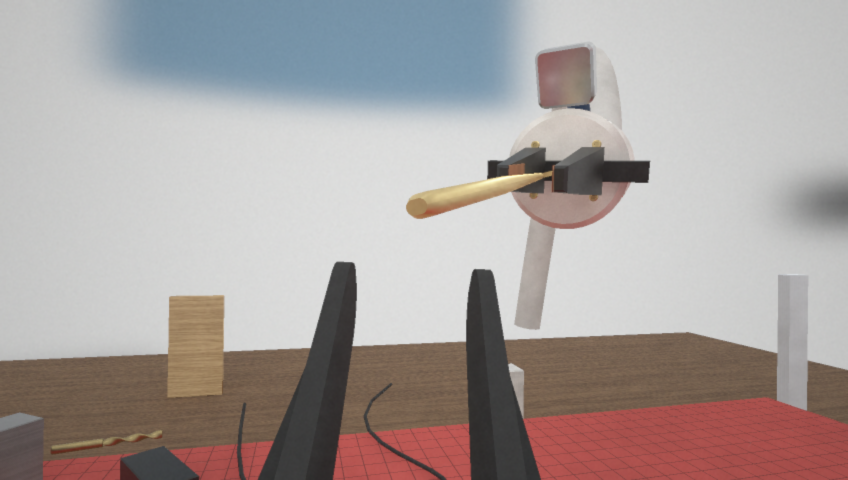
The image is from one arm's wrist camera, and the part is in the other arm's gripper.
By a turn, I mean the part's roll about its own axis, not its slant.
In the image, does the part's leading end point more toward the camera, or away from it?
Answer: Toward
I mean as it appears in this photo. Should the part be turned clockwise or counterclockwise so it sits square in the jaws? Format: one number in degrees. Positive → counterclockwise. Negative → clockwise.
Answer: -16
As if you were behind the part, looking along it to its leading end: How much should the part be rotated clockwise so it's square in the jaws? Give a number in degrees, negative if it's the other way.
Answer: -16
